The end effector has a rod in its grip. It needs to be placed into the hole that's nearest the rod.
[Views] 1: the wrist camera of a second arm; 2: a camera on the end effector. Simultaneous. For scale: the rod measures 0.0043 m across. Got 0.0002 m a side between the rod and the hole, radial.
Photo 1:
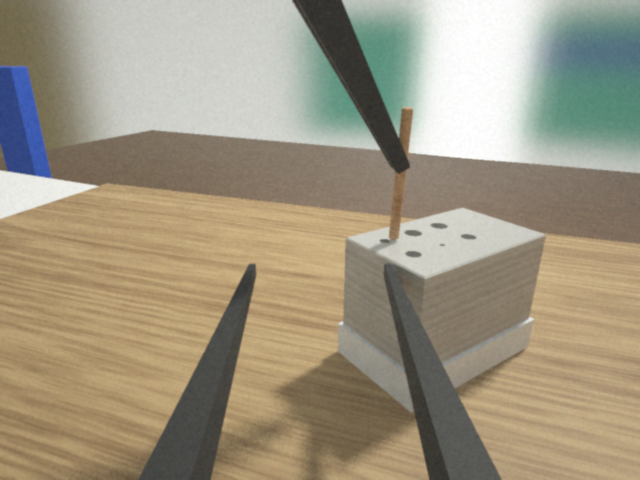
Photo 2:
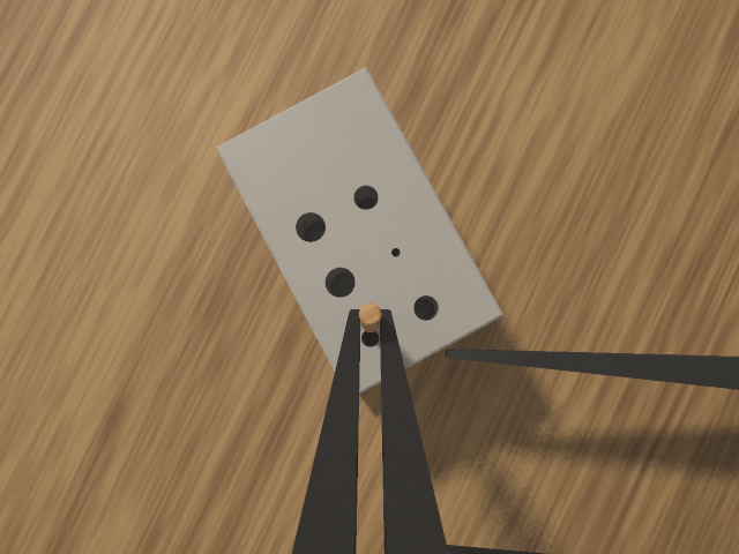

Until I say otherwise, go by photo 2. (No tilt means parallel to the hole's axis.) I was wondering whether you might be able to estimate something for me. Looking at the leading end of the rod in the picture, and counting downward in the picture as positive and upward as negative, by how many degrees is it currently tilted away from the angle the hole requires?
+2°

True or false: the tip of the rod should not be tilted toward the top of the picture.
False

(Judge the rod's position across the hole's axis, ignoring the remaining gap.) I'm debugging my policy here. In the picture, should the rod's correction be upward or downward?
Downward

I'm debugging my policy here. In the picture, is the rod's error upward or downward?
Upward

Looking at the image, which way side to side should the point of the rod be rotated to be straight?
Right
